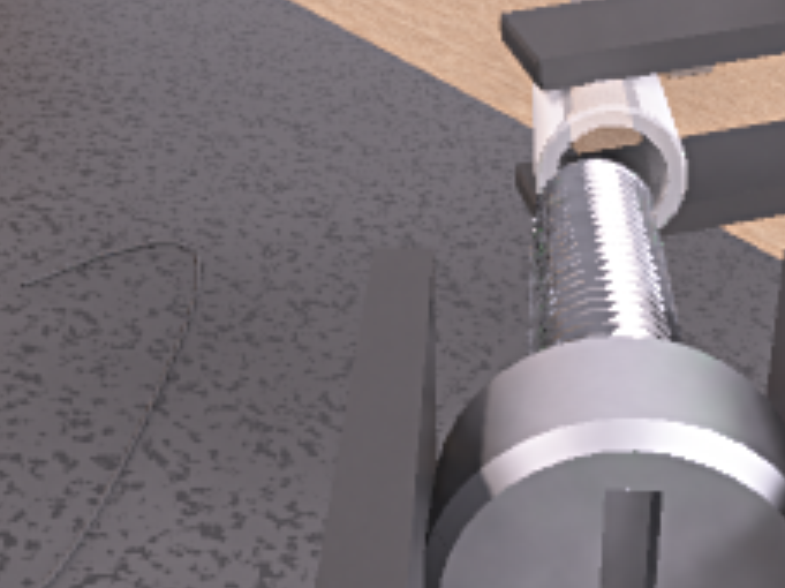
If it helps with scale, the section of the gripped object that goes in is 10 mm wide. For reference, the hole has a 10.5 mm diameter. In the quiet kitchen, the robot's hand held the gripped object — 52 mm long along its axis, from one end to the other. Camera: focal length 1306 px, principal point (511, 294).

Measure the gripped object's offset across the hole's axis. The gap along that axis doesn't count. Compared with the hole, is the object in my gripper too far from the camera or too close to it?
It's too close to the camera.
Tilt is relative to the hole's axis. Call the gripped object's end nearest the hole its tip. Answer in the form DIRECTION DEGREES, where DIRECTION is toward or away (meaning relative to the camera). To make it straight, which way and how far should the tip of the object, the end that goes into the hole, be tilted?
toward 2
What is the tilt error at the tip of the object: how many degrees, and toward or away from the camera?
2° away from the camera
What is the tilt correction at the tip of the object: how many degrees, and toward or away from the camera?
2° toward the camera
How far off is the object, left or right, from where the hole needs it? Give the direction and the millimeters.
2.0 mm left
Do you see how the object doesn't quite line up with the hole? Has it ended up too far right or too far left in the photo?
It's ended up too far left.
